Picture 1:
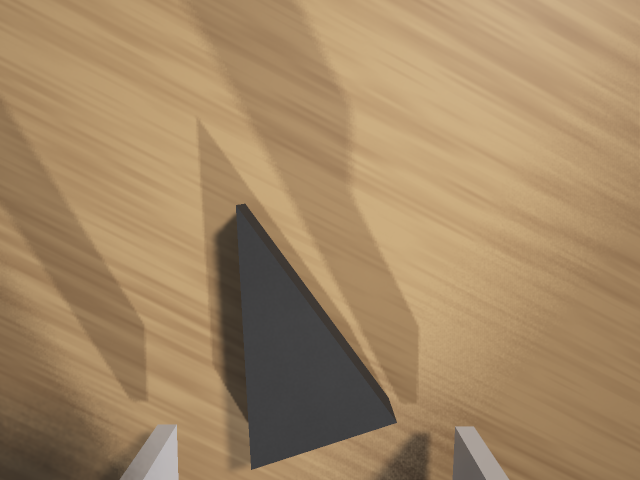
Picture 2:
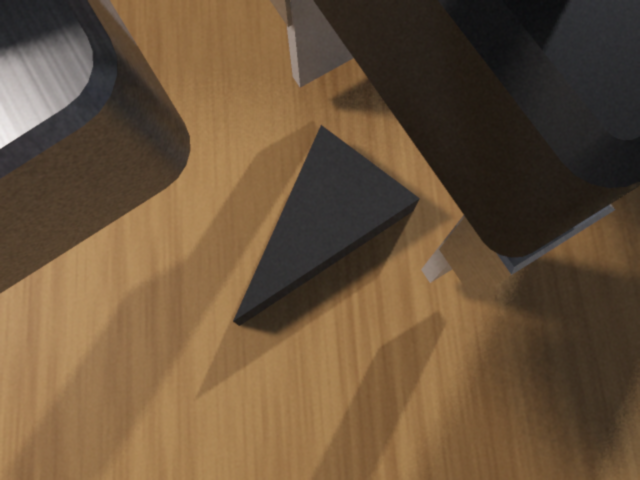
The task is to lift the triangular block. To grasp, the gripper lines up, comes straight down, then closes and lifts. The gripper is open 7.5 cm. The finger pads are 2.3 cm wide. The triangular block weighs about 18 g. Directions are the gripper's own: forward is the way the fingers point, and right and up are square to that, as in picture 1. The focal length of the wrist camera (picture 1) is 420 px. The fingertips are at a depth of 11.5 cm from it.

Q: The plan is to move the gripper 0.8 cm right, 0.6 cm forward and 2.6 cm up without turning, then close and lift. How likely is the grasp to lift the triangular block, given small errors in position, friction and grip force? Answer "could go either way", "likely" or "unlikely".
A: likely
